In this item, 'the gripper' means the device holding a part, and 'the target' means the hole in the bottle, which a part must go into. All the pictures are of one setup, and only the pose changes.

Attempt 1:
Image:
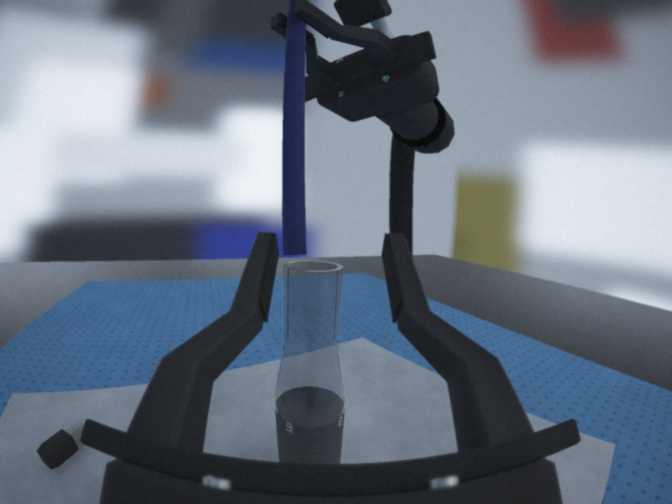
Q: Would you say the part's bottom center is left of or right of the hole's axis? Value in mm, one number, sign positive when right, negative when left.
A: -7.3

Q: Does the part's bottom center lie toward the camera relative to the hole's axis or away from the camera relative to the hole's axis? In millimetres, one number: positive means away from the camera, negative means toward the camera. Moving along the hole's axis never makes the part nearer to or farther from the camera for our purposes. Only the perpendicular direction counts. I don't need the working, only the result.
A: 9.6

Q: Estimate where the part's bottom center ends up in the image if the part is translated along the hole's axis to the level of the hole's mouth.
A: (294, 260)

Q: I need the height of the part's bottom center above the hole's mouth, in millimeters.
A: 2.4 mm

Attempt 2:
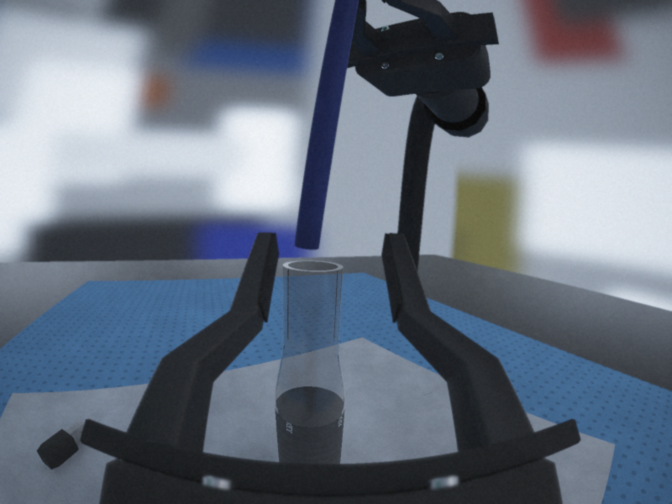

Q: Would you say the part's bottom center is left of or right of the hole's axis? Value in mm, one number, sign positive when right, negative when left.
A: -2.7

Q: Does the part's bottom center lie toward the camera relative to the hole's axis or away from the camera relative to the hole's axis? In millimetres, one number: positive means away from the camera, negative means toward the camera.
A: 3.7

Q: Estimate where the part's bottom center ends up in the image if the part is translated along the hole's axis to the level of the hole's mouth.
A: (306, 263)

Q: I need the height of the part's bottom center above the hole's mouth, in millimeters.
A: 6.7 mm

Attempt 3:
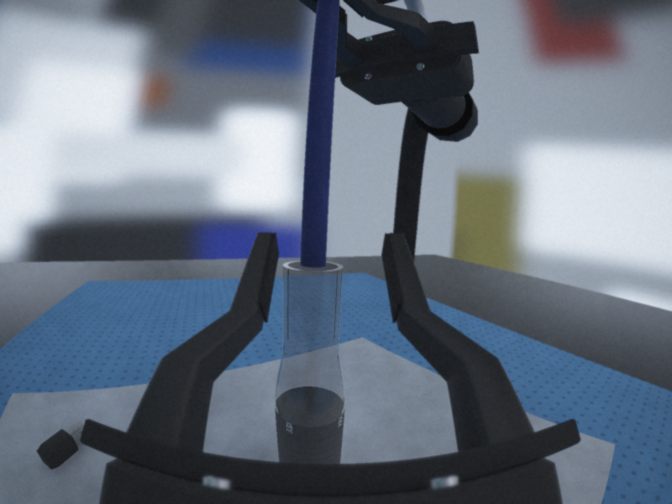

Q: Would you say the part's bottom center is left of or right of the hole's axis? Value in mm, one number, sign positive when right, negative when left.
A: 0.0

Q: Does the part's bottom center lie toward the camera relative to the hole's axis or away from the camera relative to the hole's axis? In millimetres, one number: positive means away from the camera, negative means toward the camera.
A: 0.0

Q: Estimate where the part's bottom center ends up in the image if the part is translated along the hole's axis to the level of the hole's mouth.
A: (313, 265)

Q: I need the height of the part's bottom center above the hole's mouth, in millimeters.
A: 0.2 mm

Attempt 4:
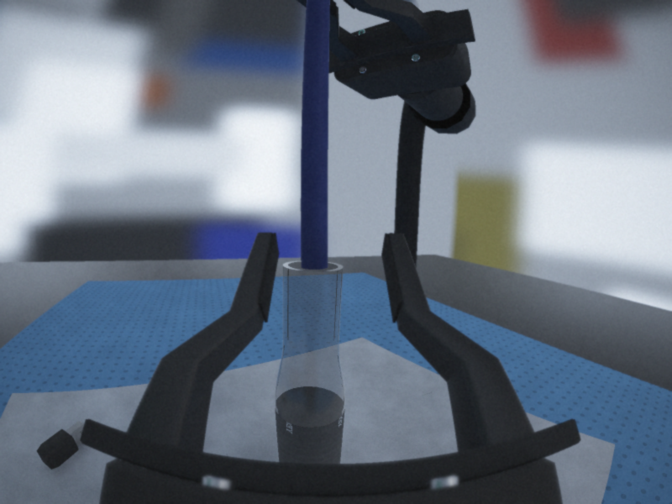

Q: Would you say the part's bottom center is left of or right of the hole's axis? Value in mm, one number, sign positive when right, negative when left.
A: 0.5

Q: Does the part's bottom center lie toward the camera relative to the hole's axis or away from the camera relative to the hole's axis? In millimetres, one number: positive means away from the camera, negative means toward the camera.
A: -4.8

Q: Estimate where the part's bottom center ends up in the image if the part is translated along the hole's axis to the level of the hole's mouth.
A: (314, 268)

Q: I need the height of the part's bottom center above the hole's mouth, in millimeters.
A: 0.4 mm

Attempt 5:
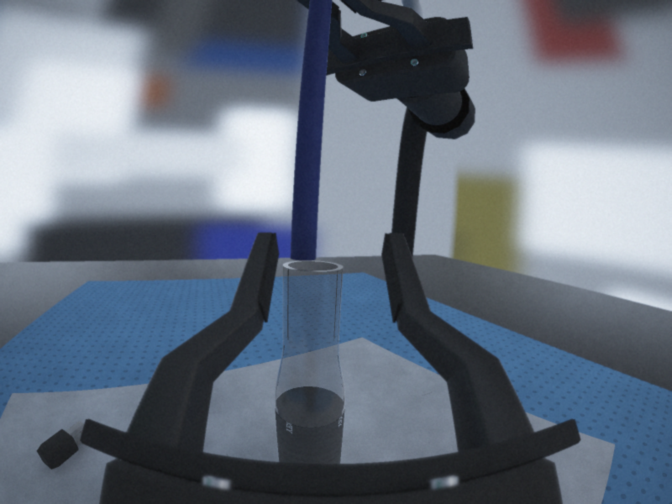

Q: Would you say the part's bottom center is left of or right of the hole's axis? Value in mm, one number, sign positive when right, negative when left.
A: -3.9

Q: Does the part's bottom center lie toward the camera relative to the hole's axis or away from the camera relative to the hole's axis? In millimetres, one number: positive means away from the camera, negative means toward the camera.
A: 0.5

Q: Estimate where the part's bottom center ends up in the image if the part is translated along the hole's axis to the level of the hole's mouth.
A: (302, 264)

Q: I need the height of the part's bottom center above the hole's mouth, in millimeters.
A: 2.4 mm

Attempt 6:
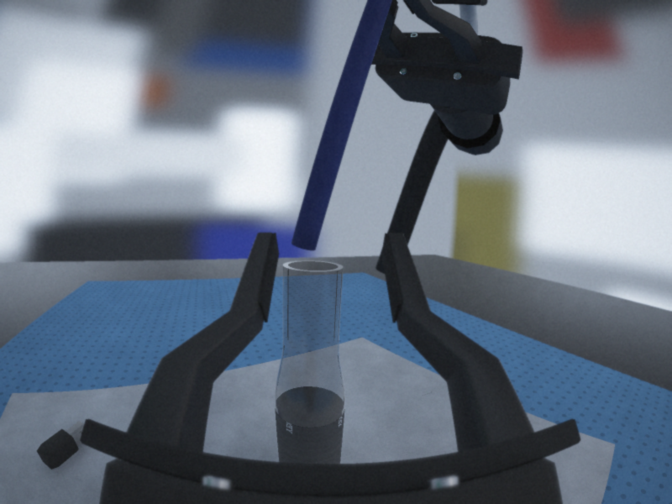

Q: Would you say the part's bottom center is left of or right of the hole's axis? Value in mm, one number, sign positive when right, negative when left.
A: -3.9

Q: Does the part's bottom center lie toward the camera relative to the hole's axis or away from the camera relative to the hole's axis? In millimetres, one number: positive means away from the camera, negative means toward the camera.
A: 2.7

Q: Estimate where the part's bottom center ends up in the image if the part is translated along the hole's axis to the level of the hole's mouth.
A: (302, 263)

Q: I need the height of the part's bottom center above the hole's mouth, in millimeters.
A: 6.9 mm

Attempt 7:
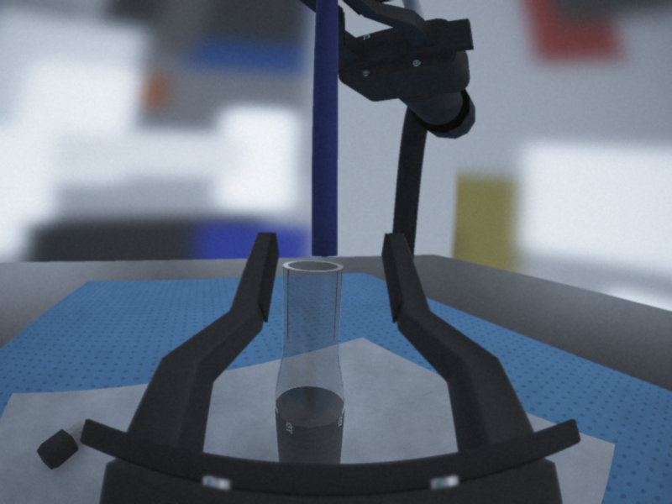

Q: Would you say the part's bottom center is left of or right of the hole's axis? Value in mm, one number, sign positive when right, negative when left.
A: 4.2

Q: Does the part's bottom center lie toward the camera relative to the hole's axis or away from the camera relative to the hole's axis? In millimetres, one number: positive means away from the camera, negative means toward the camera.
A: -1.1

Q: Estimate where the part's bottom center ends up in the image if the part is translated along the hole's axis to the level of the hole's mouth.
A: (324, 266)

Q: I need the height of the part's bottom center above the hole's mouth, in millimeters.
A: 4.3 mm
